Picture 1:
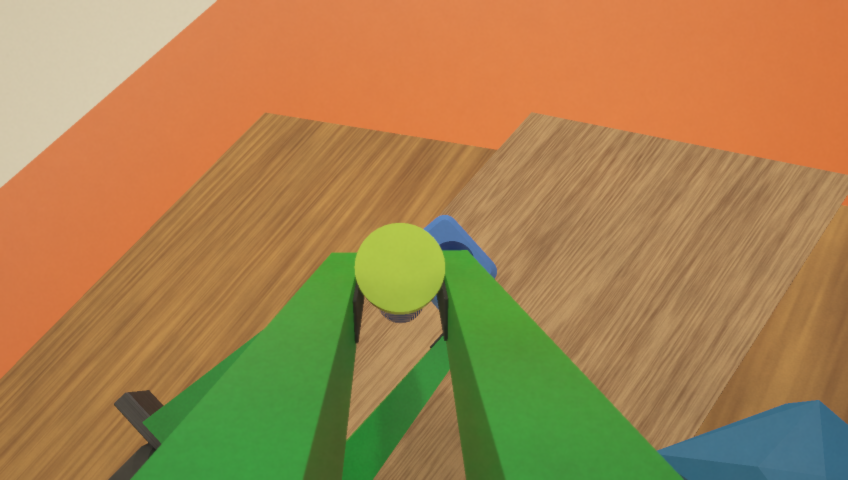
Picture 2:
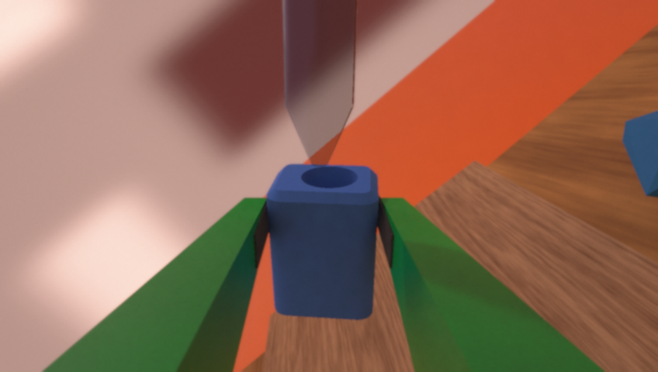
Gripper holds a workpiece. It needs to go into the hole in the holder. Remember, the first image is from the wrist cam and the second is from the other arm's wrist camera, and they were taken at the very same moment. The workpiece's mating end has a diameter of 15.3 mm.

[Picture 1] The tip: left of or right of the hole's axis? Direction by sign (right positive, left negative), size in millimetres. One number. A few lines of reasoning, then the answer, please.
Tip at (400, 303), hole at (452, 263)
Gap along the axis ≈ 13.0 mm
Pushed straight in, it lands at (403, 305)
Its miss has a component of 49.1 px left
Scale that way ≈ 2.72 px/mm
Offset = 49.1 / 2.72 = 18.1 mm
Final answer: -18.1
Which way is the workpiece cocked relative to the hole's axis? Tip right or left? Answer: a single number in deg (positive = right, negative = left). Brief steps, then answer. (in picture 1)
Tip at (400, 303)
50 mm back along its center line: (400, 282)
If it were straight, that would be at (387, 291)
The difference has a component of 12.7 px right
At about 4.06 px/mm, that's 12.7 / 4.06 = 3.1 mm
Its tail end leans asin(3.1 / 50) = 4° that way, so its tip points left
Final answer: -4
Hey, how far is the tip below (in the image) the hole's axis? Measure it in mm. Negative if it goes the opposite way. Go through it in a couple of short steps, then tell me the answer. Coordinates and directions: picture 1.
Tip at (400, 303), hole at (452, 263)
Gap along the axis ≈ 13.0 mm
Pushed straight in, it lands at (403, 305)
Its miss has a component of 41.7 px down in the image
Scale that way ≈ 2.72 px/mm
Offset = 41.7 / 2.72 = 15.3 mm
Final answer: 15.3
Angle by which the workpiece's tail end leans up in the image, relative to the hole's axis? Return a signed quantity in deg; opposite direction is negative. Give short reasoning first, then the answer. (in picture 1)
Tip at (400, 303)
50 mm back along its center line: (400, 282)
If it were straight, that would be at (387, 291)
The difference has a component of 8.1 px up in the image
At about 4.06 px/mm, that's 8.1 / 4.06 = 2.0 mm
Its tail end leans asin(2.0 / 50) = 2° that way, so its tip points down in the image
Final answer: 2
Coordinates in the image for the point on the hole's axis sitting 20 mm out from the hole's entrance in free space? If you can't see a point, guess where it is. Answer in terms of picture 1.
(454, 255)
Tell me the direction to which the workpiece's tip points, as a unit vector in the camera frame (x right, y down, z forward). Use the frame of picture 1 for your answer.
[-0.04, 0.22, 0.97]
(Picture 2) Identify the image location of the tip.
(319, 164)
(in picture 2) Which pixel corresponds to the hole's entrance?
(329, 176)
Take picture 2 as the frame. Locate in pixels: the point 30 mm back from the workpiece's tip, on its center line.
(320, 26)
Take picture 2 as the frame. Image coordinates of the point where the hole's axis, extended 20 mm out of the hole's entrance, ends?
(329, 110)
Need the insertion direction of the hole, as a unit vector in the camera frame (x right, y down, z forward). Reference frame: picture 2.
[0.00, 0.91, 0.41]
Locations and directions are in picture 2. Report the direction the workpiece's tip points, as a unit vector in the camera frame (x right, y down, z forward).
[-0.01, 0.94, 0.34]
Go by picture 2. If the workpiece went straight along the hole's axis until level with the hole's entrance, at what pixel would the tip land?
(319, 213)
